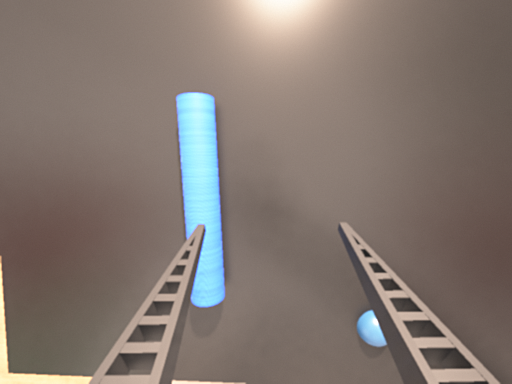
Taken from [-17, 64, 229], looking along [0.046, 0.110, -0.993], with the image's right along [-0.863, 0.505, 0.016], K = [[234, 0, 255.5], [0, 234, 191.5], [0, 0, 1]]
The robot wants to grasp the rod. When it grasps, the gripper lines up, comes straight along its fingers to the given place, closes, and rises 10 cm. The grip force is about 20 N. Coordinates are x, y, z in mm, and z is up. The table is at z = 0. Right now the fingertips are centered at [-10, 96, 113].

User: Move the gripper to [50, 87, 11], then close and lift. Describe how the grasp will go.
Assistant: It's held firmly, and lifts cleanly.

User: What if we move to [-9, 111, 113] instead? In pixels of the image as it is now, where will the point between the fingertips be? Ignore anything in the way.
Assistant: [285, 252]

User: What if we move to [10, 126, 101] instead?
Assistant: [266, 281]

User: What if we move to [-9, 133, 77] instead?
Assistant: [293, 259]

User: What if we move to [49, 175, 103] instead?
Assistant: [251, 381]

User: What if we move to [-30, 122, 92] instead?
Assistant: [319, 237]

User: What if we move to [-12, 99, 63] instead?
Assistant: [270, 209]

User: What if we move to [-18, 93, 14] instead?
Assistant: [269, 191]

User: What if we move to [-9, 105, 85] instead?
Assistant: [275, 227]
